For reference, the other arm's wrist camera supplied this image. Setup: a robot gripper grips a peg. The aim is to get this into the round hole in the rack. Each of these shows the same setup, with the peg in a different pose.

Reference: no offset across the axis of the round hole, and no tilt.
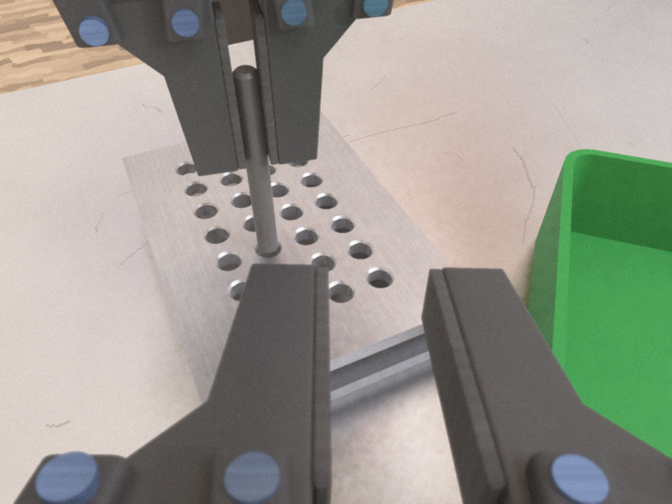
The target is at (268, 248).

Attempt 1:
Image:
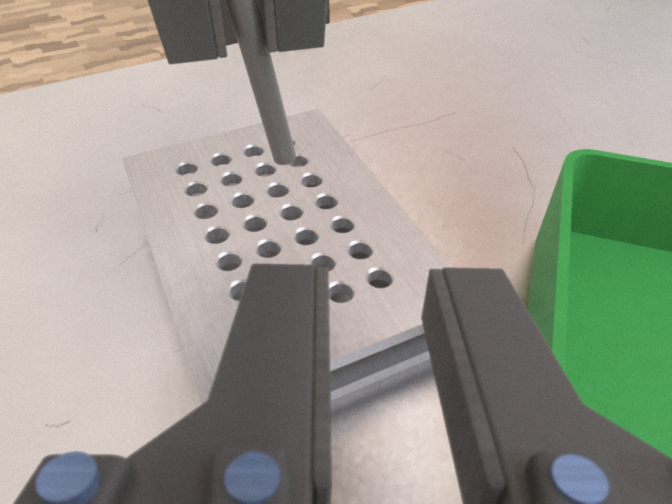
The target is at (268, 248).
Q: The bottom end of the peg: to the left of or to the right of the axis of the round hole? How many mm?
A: 7 mm right
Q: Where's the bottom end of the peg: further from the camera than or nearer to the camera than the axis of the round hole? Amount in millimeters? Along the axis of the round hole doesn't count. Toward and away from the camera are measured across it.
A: 1 mm further
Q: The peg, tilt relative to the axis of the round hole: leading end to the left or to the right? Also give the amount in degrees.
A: 8 degrees right
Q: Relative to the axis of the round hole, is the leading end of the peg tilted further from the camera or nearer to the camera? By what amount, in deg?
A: 5 degrees further
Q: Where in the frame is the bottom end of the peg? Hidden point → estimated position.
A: (285, 159)
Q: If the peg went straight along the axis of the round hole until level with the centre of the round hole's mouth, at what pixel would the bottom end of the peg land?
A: (292, 243)

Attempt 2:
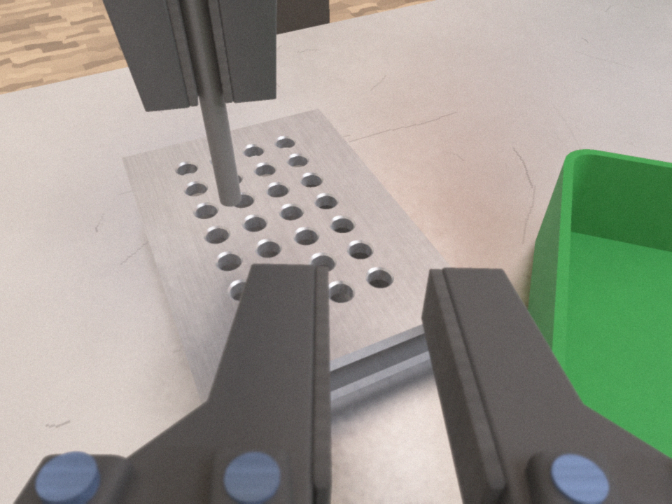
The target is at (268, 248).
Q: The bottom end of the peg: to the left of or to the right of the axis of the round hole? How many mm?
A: 8 mm left
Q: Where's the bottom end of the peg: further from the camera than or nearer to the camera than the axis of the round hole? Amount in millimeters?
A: 4 mm further
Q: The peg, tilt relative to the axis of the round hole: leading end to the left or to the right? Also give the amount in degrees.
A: 0 degrees
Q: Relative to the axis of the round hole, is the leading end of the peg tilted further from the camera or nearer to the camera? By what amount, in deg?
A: 0 degrees
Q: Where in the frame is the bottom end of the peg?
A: (231, 201)
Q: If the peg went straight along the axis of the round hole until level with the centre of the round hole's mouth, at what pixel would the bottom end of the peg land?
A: (238, 243)
